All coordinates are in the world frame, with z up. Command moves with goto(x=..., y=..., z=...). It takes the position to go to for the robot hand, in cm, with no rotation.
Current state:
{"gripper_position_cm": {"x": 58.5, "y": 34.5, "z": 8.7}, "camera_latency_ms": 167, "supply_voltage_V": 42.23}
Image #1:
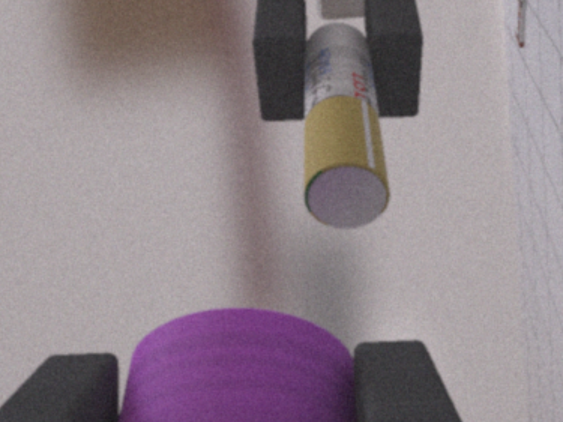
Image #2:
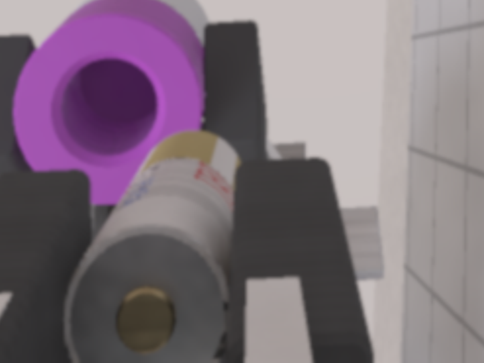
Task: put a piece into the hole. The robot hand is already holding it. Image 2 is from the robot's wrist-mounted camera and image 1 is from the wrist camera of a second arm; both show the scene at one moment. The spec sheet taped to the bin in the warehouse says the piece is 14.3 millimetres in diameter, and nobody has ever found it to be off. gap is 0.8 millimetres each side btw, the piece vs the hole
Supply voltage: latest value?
42.23 V
